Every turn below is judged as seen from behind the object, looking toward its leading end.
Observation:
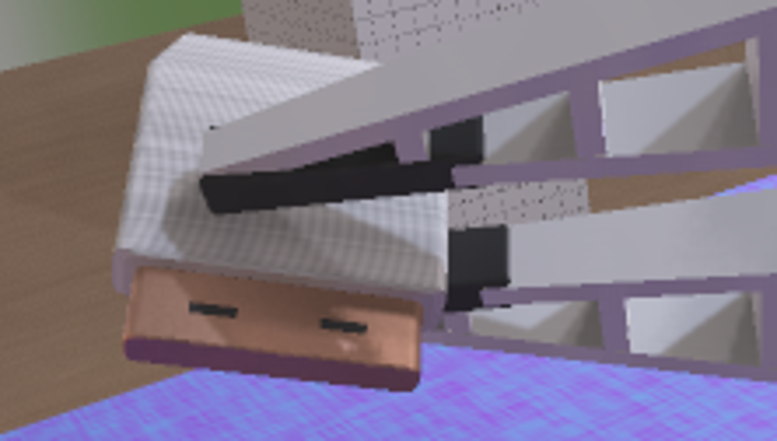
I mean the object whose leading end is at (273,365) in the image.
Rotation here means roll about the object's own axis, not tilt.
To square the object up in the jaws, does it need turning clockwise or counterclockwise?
Clockwise

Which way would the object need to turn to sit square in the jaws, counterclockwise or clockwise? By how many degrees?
Clockwise, 20°
